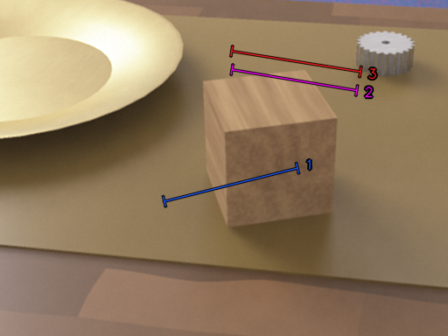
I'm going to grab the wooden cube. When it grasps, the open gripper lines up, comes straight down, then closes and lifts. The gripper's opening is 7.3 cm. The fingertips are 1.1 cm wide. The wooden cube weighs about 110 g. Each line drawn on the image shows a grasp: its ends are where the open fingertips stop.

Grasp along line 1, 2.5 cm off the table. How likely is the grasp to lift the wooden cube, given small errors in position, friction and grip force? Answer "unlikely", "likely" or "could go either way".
unlikely
